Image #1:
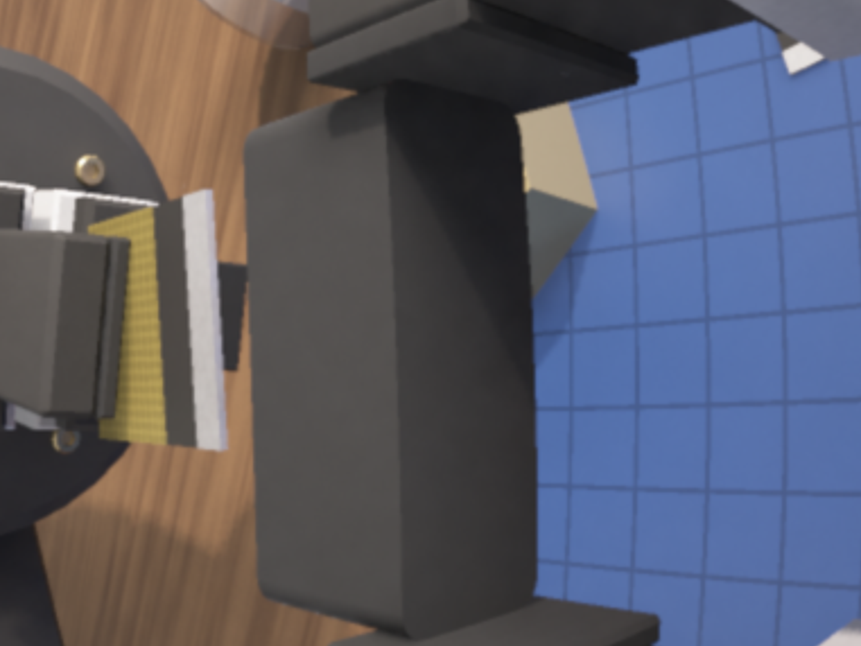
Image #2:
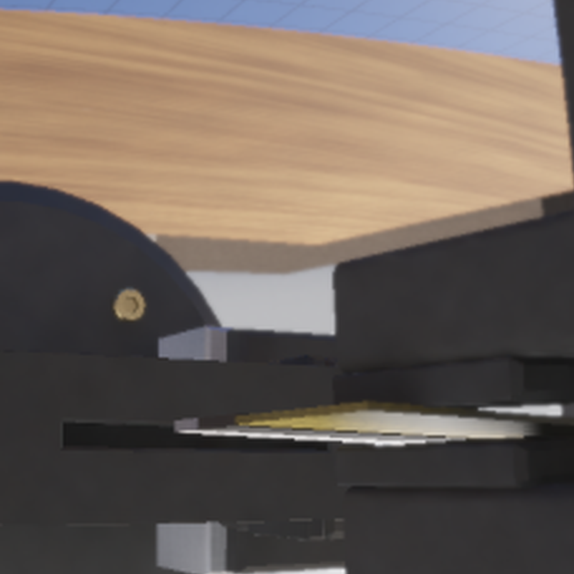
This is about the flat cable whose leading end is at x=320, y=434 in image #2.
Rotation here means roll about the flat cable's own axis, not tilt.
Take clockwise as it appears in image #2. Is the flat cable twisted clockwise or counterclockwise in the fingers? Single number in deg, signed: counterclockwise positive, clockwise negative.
-5

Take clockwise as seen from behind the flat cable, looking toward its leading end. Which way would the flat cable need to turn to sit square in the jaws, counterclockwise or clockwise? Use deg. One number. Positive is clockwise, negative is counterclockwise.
-5

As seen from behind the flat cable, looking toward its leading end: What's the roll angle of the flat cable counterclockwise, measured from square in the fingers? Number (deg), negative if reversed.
-5

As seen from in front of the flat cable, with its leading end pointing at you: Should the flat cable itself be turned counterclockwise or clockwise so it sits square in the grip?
Clockwise

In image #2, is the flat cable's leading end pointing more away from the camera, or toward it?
Away

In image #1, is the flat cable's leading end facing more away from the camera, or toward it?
Toward
